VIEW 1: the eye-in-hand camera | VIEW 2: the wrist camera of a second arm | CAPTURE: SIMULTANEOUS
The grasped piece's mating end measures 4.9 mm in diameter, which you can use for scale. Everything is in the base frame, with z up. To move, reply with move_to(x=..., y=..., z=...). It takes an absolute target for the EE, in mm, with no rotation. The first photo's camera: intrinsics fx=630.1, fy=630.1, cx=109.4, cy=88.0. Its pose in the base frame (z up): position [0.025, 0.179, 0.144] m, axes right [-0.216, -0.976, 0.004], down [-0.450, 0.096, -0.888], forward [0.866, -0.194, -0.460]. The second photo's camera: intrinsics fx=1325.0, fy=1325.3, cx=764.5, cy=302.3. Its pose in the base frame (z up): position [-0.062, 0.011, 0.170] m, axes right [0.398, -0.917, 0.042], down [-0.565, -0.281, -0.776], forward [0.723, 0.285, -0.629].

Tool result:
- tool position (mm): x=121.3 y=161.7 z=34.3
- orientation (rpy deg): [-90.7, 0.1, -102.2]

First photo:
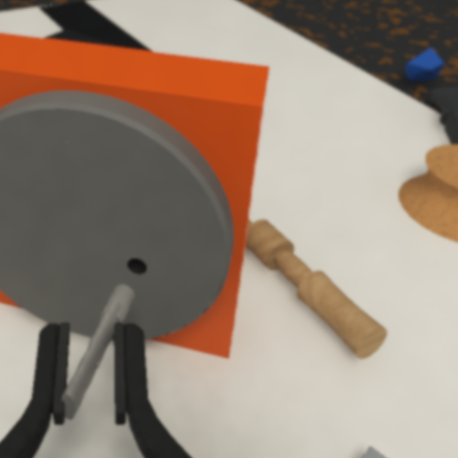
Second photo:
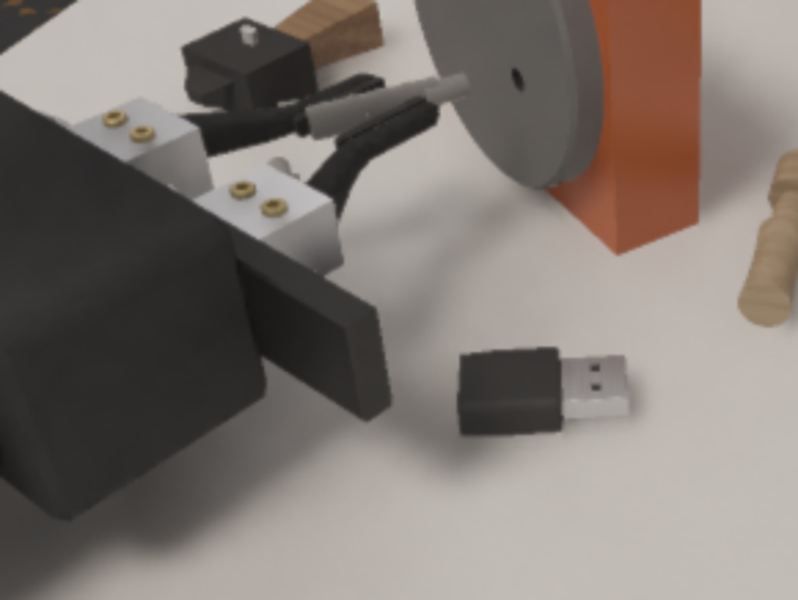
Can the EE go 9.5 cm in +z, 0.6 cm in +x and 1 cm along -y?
move_to(x=127.3, y=151.7, z=129.3)
